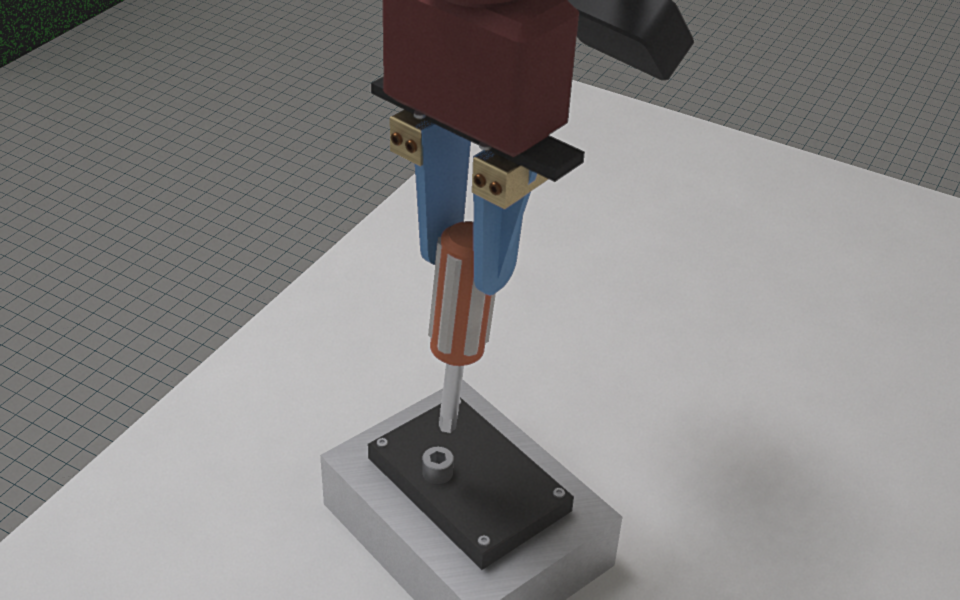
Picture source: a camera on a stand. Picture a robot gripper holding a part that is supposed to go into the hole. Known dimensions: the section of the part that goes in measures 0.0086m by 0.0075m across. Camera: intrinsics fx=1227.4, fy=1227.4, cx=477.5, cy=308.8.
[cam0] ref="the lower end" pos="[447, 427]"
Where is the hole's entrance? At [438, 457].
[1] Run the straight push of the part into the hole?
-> No. Swing the part's upper end 4 degrees left, pivoting on its lower end. Turn it 10 degrees clockwise, as seen from its upper end. Move the part 4.4 mm left and 4.9 mm farther from the camera. Then slide it straight in.
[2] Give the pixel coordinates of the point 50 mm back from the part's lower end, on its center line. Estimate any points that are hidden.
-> [456, 352]
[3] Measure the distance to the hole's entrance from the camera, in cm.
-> 63.0 cm
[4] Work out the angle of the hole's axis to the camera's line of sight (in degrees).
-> 43 degrees
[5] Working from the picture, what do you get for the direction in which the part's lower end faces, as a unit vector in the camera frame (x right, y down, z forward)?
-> [-0.10, 0.76, 0.64]
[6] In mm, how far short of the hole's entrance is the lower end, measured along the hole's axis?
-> 26.9 mm
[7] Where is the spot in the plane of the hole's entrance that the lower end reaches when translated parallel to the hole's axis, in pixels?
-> [446, 464]
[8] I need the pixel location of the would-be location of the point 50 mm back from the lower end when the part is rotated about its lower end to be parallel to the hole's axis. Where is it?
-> [449, 352]
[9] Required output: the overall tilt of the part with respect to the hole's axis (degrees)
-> 4 degrees
